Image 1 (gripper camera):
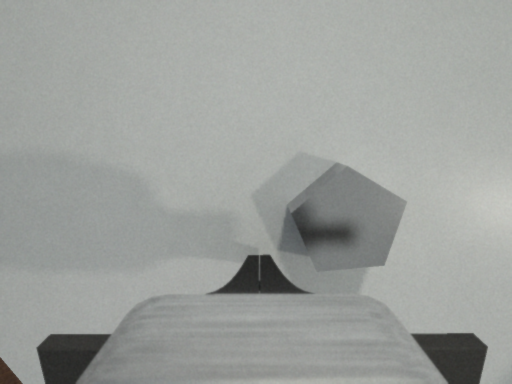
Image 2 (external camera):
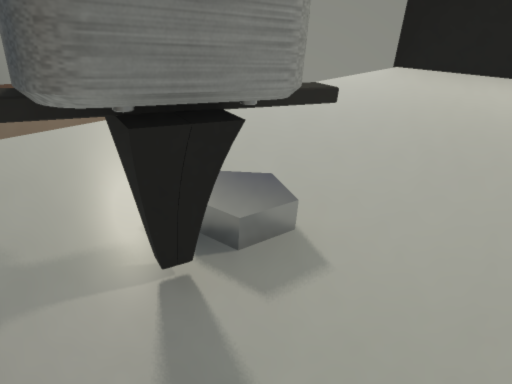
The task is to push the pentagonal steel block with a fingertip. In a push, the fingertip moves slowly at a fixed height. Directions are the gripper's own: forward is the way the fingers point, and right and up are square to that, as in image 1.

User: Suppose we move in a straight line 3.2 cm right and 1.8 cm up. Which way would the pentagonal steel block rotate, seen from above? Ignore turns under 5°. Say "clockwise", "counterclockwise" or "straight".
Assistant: straight

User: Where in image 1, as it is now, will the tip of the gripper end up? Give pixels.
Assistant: (319, 229)

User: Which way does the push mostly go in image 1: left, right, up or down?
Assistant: right
